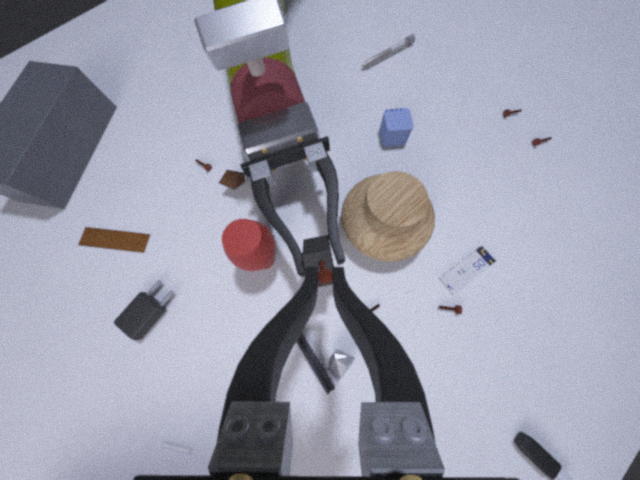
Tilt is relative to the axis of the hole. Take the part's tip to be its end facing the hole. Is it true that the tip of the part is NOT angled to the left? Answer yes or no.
no
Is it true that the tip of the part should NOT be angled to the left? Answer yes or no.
yes
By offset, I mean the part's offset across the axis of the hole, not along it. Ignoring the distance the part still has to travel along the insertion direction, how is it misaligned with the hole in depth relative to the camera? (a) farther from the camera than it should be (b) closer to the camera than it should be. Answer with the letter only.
b
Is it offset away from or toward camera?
Toward
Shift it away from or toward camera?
Away
